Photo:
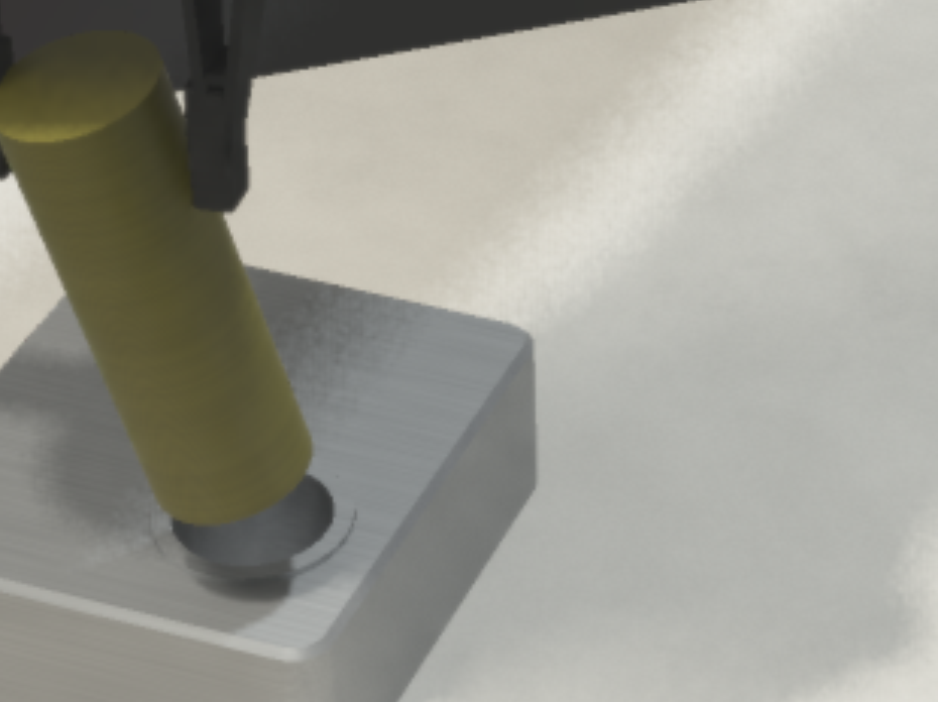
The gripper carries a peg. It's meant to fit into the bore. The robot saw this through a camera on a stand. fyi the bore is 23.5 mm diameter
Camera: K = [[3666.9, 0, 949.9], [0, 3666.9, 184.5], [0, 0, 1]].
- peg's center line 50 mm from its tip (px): [120, 196]

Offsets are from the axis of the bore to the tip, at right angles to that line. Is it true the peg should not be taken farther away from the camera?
No

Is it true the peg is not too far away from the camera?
Yes

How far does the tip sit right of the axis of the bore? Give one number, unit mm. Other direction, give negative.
-2.2

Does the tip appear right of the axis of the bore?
no

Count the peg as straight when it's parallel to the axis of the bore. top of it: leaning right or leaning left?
left

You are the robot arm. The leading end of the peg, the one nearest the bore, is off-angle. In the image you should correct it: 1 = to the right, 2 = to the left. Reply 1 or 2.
2
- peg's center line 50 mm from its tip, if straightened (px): [208, 170]
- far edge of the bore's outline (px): [248, 464]
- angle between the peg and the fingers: 14°
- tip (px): [233, 466]
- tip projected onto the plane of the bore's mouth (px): [240, 556]

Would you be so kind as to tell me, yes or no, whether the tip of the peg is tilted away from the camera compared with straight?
Yes

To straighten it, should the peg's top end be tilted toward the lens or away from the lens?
Away from the lens, 3 degrees.
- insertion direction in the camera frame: [-0.04, 0.83, 0.56]
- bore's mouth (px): [253, 513]
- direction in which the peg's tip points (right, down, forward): [0.17, 0.76, 0.63]

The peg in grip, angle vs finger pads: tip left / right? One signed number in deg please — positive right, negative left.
11
